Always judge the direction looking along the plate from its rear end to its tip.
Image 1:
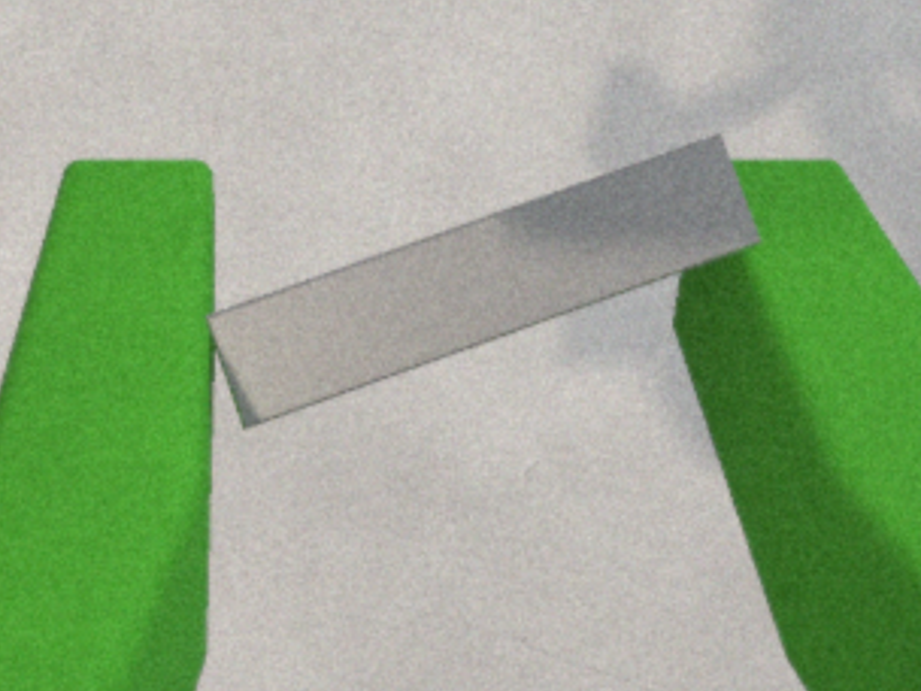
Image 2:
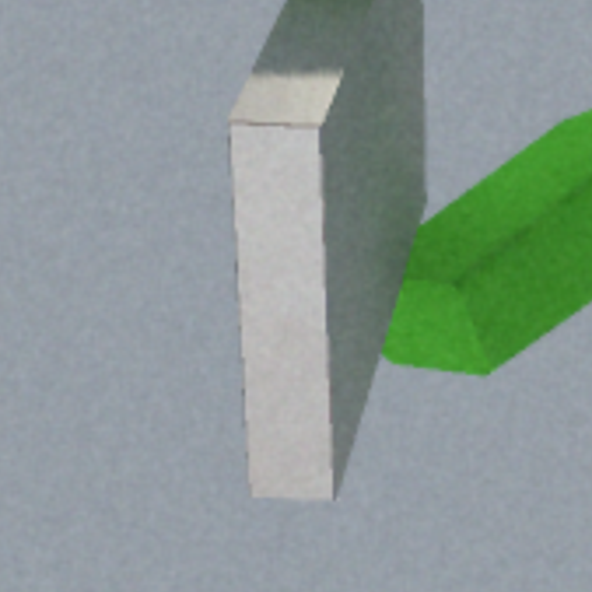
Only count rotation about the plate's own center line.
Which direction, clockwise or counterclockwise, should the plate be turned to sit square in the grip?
Clockwise
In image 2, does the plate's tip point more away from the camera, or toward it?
Toward
